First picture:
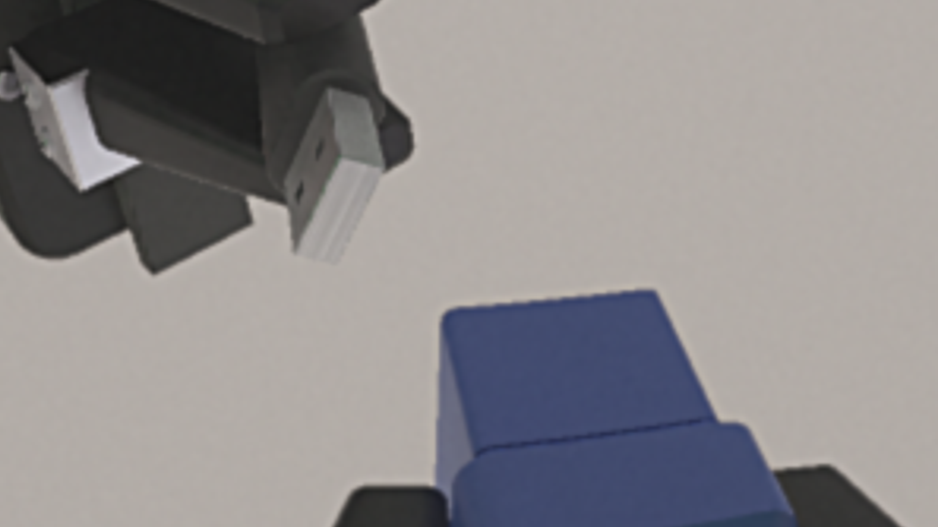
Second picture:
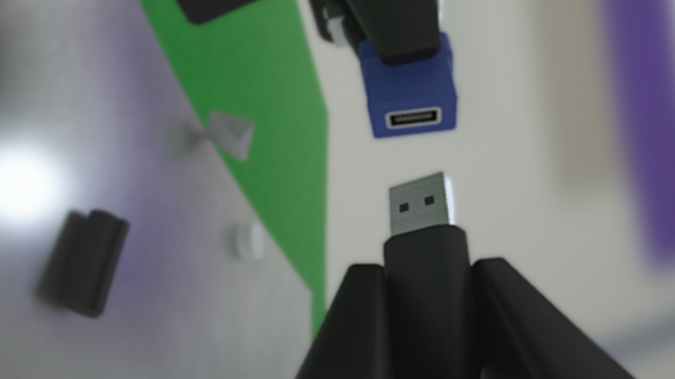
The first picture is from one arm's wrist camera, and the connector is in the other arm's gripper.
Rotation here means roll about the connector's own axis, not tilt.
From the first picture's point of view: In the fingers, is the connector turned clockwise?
yes
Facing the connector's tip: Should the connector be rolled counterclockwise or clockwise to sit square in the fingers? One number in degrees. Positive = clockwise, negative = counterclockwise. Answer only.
-30.5
